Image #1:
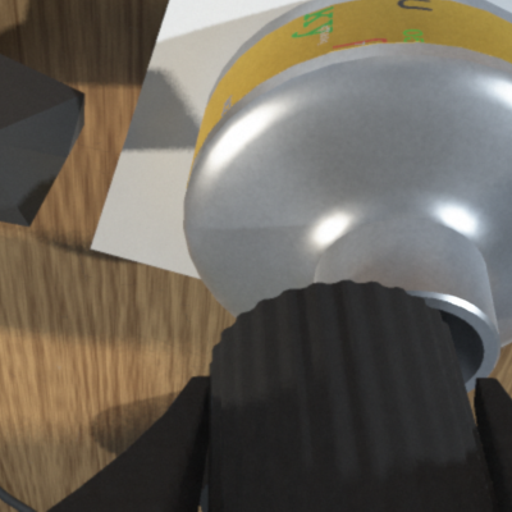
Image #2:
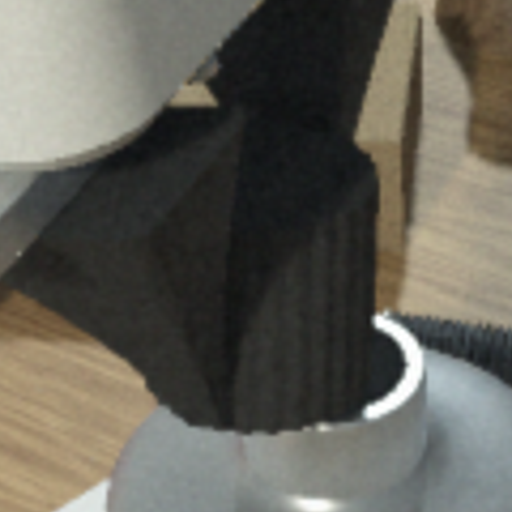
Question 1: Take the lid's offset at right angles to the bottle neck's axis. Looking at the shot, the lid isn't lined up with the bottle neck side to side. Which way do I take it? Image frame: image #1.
Right
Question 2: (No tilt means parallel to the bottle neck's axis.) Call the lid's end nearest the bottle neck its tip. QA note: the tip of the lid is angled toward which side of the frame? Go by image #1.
Left
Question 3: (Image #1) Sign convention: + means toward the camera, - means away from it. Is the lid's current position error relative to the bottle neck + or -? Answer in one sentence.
The error is +.
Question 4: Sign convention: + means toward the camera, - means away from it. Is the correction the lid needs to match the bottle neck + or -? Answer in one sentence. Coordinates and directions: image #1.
The correction is -.
